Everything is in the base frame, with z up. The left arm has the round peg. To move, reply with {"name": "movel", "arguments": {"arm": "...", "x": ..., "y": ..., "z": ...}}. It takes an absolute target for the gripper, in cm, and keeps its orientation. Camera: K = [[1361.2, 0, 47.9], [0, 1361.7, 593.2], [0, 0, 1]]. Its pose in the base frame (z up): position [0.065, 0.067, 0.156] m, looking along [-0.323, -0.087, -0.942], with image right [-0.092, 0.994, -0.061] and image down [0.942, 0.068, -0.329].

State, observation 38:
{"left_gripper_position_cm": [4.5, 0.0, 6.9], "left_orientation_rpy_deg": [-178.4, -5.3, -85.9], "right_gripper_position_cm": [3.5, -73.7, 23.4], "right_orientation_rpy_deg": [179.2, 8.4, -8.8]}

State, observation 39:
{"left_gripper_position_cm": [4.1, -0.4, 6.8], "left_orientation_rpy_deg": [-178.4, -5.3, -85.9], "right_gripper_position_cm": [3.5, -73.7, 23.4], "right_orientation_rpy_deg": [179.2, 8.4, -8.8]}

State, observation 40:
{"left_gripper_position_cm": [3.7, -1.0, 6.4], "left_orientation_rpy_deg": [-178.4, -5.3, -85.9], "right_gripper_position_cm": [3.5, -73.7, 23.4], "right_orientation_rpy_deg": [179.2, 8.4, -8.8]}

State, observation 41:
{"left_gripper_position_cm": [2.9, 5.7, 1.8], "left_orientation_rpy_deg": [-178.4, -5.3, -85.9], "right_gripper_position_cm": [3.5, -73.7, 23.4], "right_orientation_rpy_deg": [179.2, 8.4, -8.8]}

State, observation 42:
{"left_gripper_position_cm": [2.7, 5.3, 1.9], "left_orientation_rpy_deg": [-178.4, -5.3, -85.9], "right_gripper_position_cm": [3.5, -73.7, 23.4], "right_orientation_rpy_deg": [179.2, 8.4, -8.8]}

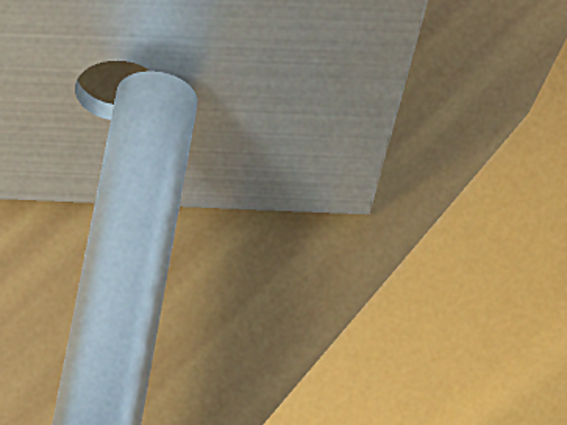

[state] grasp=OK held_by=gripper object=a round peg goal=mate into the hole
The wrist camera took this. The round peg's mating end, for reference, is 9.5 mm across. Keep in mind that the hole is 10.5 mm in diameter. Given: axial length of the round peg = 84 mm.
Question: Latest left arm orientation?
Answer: [-178.4, -5.3, -85.9]

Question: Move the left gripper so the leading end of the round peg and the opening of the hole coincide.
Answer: {"name": "movel", "arguments": {"arm": "left", "x": 2.5, "y": 4.8, "z": 1.8}}
